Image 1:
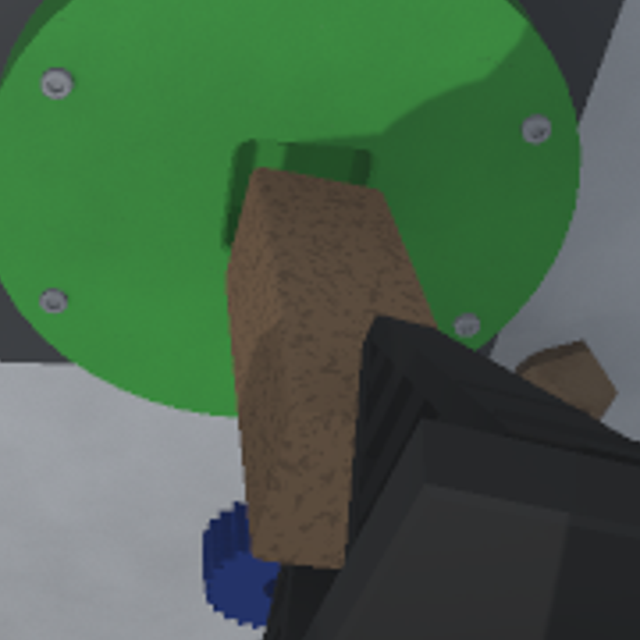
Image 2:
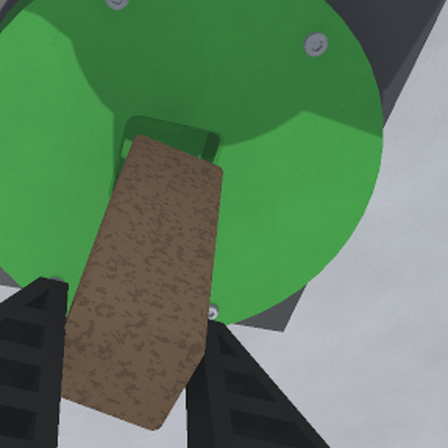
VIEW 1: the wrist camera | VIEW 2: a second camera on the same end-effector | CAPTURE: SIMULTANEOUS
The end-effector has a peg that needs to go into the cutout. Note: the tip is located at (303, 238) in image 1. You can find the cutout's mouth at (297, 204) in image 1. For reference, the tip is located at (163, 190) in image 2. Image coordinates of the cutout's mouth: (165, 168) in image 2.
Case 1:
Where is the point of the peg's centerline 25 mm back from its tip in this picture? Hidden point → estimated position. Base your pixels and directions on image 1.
(321, 316)
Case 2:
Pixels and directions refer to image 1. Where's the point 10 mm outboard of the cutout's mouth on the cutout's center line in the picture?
(302, 238)
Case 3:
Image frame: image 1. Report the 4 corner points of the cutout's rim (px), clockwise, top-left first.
(239, 142), (375, 155), (349, 260), (223, 251)
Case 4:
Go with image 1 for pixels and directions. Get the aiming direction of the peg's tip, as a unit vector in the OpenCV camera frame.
[-0.15, -0.59, 0.79]
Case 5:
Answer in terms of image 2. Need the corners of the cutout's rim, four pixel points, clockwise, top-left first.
(131, 117), (222, 136), (195, 215), (110, 199)
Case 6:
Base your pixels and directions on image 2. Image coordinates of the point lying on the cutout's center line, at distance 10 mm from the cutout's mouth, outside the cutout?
(167, 188)
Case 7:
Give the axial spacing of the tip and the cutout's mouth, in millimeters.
11.5 mm
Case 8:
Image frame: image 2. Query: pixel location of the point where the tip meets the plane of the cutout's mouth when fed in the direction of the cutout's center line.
(160, 168)
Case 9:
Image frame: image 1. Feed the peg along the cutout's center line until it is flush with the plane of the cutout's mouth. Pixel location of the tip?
(298, 198)
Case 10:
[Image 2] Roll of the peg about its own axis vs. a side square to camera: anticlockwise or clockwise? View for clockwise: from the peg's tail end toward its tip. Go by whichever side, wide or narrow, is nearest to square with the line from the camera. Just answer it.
clockwise
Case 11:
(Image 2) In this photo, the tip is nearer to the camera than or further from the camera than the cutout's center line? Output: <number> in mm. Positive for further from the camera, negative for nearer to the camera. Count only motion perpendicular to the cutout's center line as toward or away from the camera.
-0.4
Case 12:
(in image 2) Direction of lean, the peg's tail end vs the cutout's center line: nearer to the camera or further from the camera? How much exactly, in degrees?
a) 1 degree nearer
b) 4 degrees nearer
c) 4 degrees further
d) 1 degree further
b
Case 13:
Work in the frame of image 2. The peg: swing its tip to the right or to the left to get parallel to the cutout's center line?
left
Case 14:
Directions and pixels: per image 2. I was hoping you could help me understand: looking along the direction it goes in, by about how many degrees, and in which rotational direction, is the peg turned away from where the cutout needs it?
6° clockwise
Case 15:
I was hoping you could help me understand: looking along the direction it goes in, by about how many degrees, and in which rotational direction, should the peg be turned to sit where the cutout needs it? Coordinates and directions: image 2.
6° counterclockwise
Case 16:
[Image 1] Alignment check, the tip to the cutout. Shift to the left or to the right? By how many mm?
left, 0.3 mm
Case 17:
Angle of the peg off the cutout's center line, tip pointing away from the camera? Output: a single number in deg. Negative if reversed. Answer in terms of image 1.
10
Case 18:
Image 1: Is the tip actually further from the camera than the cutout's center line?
no
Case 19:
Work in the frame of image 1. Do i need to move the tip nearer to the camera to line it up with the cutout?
no
